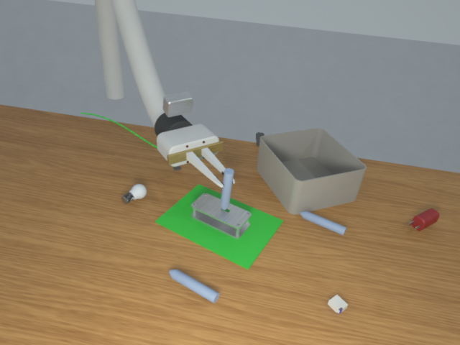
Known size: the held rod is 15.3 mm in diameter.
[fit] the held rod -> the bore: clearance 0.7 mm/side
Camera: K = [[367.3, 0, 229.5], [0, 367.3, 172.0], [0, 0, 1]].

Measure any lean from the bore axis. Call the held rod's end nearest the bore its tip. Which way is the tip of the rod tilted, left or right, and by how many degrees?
Left, 3 degrees
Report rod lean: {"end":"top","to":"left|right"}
{"end":"top","to":"right"}
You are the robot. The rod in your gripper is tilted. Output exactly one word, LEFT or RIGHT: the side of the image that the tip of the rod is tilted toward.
LEFT
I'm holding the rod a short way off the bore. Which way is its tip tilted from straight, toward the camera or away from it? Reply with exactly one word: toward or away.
away
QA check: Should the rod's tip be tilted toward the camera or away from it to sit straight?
The tip should be tilted 3° toward the camera.
